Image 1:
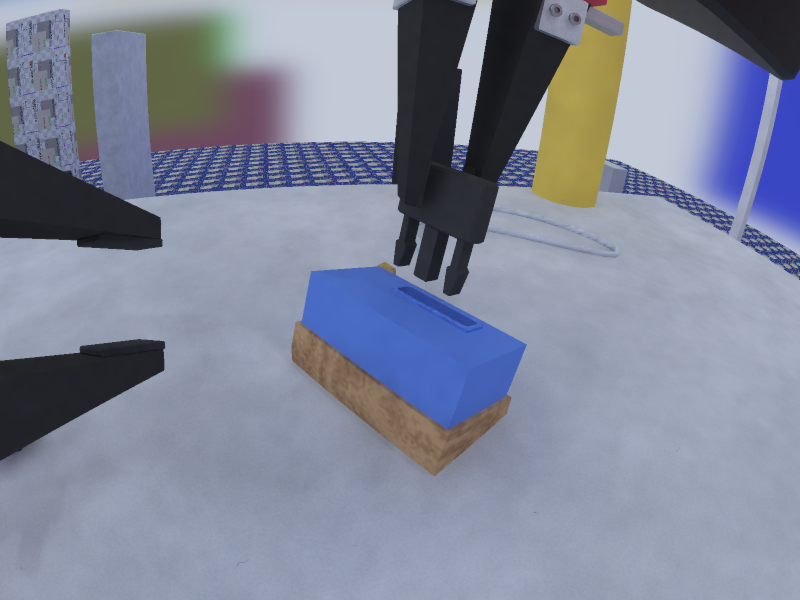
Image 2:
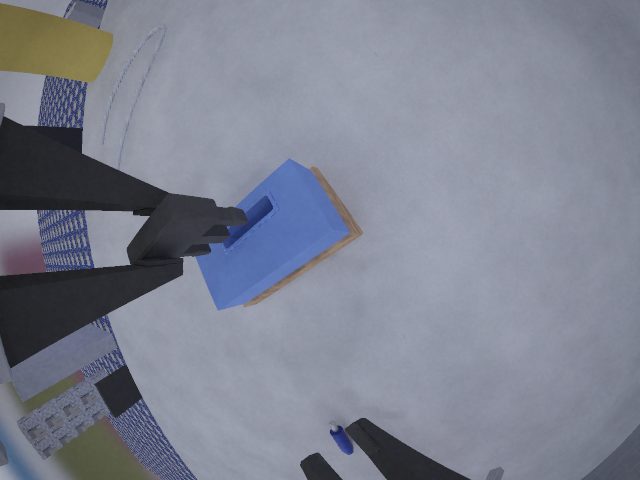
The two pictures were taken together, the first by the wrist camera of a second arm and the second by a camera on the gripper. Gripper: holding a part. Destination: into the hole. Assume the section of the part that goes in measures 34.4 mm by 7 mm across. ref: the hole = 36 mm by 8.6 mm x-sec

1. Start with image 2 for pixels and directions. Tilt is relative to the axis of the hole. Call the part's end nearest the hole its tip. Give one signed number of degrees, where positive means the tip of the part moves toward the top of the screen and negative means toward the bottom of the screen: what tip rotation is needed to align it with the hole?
-3

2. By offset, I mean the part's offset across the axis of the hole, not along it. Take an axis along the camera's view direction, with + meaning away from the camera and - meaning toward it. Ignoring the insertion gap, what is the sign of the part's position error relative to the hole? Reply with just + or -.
+

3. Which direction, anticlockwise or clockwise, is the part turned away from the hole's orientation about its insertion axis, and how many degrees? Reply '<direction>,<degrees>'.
clockwise,3

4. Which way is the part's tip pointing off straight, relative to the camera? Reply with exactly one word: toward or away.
away

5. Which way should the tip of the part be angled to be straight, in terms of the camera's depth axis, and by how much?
Toward the camera, 4°

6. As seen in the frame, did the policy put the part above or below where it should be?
Below

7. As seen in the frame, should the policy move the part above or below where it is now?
Above

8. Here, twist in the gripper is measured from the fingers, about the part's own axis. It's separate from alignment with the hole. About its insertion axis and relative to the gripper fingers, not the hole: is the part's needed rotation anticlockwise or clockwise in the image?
clockwise
